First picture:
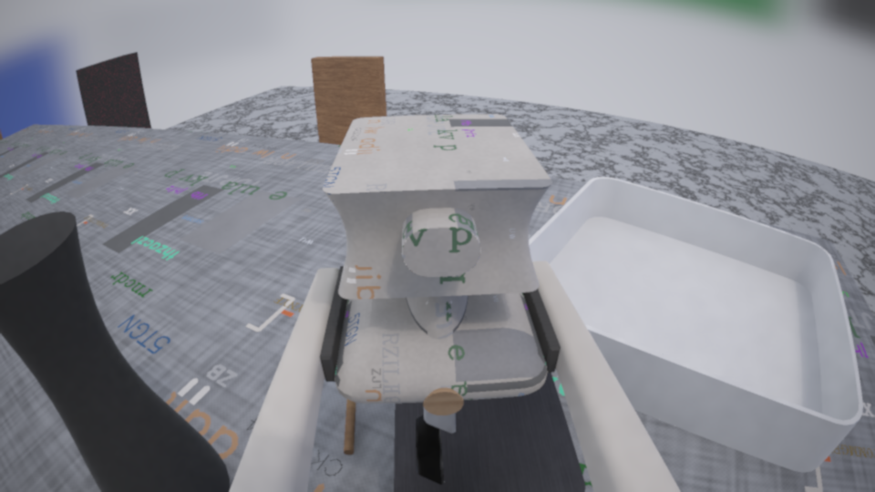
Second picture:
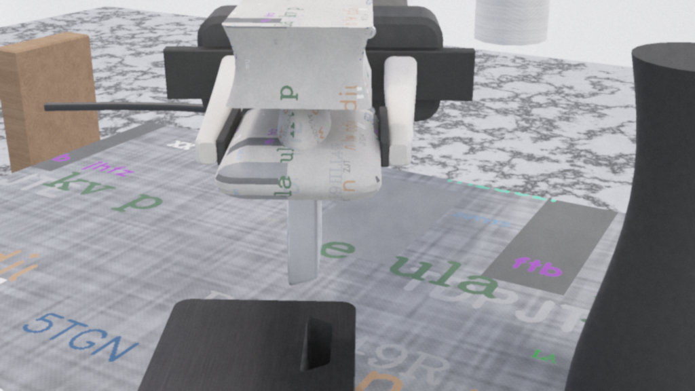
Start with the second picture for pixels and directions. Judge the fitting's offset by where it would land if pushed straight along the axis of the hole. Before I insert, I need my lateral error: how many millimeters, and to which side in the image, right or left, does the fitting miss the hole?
3.1 mm, left

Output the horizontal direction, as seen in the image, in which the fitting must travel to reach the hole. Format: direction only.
right
